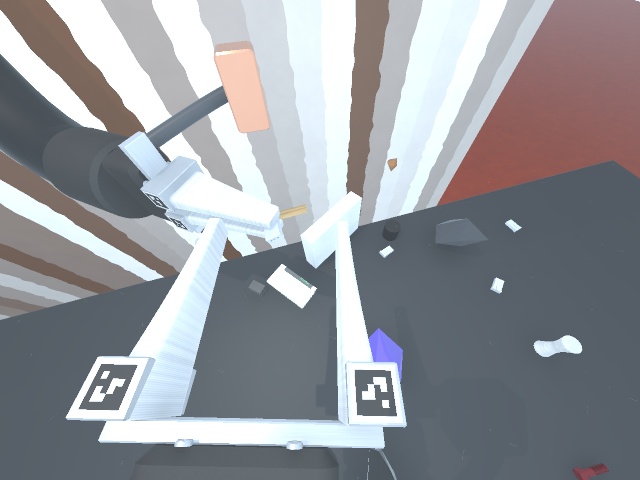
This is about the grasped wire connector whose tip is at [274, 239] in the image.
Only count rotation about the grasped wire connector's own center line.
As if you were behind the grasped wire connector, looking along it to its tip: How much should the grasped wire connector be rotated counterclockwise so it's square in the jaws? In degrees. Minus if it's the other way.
+18

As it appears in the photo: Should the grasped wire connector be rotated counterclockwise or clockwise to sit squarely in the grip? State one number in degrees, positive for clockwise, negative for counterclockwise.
+18
